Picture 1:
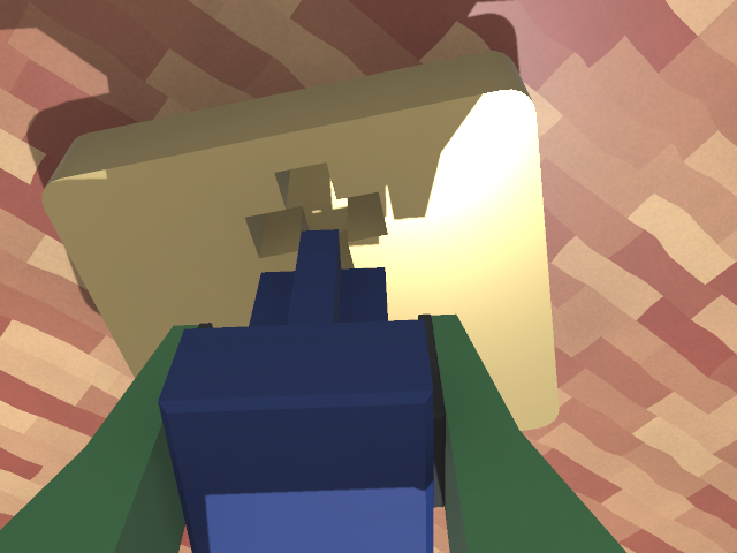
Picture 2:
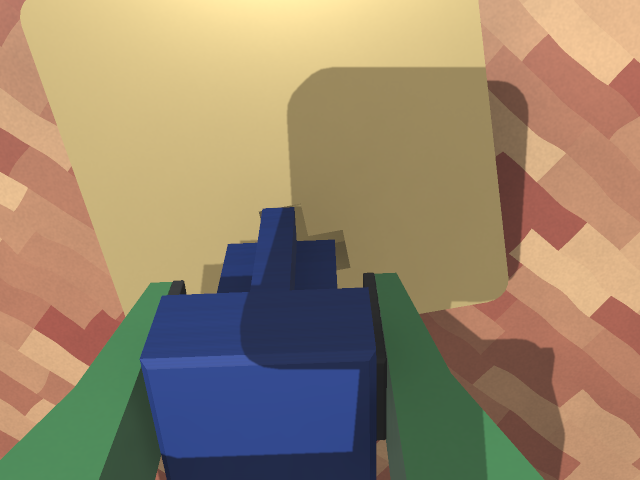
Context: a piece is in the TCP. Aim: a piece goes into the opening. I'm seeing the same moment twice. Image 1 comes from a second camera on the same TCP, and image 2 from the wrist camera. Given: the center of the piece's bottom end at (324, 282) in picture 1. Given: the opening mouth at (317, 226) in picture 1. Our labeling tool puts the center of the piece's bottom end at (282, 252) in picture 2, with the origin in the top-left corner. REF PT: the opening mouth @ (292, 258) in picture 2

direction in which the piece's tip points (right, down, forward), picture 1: [-0.01, -0.49, 0.87]
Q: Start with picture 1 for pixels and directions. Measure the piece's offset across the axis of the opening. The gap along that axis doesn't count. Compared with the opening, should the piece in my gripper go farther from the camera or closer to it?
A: It should go closer to the camera.
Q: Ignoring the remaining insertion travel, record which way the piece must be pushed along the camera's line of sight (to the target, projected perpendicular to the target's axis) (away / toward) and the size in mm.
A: Toward, 6 mm
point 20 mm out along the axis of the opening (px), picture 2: (286, 300)
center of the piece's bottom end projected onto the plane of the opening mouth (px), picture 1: (325, 251)
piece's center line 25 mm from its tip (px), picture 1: (317, 364)
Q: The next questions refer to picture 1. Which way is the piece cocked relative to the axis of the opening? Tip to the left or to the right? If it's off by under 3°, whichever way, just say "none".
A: none
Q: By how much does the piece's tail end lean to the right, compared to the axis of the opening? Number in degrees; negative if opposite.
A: -2
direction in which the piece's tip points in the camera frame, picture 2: [-0.01, -0.49, 0.87]
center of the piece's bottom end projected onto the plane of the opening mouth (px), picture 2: (285, 235)
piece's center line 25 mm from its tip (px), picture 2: (276, 324)
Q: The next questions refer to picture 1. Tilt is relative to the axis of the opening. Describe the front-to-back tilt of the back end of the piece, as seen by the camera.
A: Leaning toward the camera
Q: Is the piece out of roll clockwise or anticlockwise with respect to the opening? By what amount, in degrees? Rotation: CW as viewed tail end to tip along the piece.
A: clockwise, 9°
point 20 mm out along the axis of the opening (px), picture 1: (314, 292)
